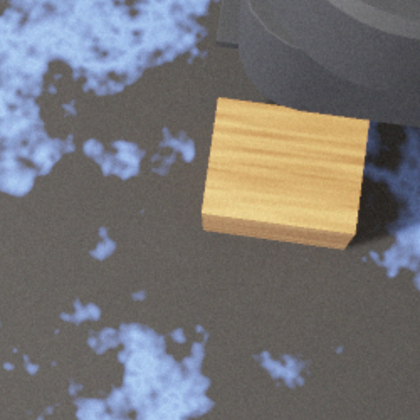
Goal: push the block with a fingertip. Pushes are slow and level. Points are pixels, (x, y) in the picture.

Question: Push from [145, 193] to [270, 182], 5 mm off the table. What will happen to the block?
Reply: It slides along with almost no turn.
